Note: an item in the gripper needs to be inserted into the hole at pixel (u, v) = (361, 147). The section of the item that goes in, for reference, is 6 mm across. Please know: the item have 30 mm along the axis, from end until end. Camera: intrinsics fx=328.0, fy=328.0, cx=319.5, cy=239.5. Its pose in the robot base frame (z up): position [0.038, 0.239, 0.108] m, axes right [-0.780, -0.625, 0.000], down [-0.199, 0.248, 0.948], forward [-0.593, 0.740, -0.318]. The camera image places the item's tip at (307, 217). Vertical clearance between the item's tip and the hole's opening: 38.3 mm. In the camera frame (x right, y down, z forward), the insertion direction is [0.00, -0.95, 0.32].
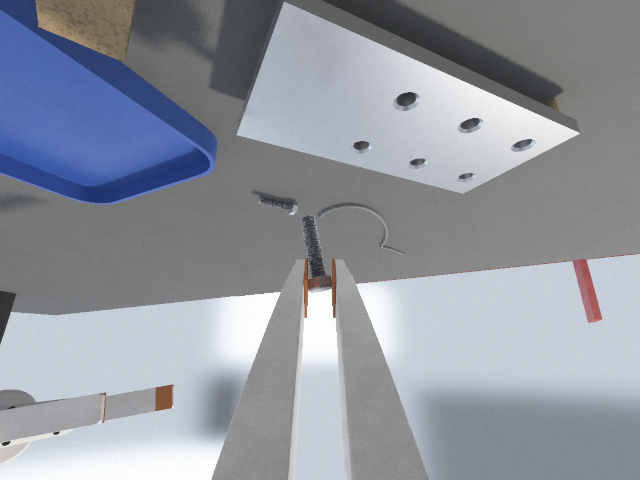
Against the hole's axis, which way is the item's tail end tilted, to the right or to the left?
right

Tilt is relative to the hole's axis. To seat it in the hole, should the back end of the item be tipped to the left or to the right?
left

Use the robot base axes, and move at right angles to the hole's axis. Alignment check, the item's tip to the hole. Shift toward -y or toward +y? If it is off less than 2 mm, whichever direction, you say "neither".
-y

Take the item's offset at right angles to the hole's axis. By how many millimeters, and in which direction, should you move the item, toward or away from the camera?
9 mm away from the camera

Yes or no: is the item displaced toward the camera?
Yes

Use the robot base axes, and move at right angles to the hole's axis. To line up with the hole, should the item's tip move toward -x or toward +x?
-x

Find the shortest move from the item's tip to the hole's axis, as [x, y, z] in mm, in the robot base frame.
[-23.5, -9.5, 0.0]

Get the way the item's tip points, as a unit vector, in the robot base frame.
[0.14, 0.11, -0.98]

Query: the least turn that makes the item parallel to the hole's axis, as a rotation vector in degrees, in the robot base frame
[-7, 8, 0]

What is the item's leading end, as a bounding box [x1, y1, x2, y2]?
[300, 214, 314, 220]

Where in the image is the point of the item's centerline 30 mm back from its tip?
(320, 289)

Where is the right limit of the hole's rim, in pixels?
(369, 147)

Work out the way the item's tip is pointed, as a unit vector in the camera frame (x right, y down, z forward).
[-0.18, -0.93, 0.31]

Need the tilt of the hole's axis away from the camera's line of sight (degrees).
56 degrees

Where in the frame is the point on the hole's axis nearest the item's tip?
(364, 224)

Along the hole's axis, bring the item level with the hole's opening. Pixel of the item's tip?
(308, 138)

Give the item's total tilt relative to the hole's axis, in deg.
10 degrees
